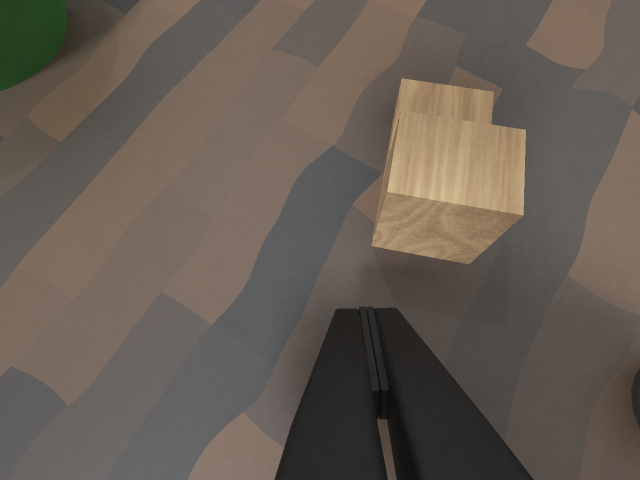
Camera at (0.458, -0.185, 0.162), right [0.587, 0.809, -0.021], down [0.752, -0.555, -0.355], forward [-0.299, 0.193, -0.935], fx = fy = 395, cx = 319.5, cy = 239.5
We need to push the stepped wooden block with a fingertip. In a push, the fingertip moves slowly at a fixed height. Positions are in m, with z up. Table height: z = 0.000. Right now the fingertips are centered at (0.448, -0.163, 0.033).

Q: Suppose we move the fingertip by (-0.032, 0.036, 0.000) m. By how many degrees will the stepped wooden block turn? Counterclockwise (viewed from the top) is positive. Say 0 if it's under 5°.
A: -9
